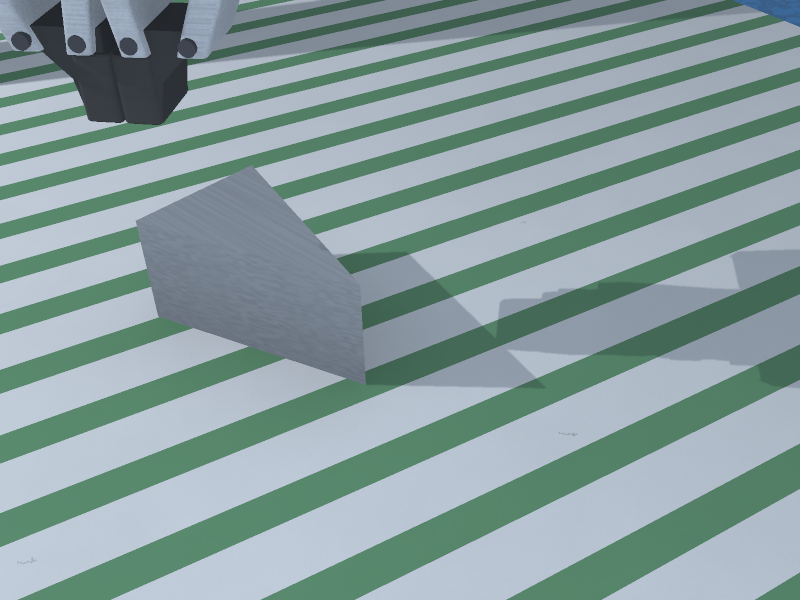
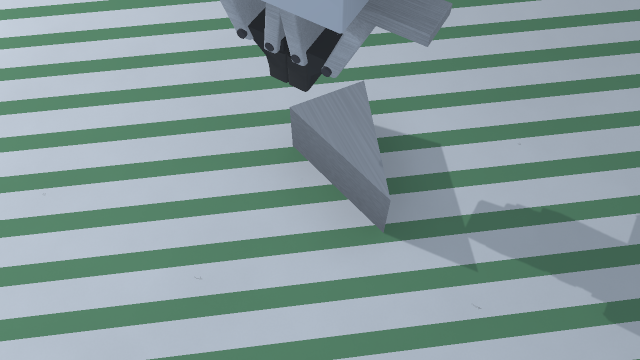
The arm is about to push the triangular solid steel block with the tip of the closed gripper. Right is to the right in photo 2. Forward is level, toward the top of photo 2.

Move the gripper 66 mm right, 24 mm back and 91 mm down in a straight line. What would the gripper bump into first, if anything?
The triangular solid steel block
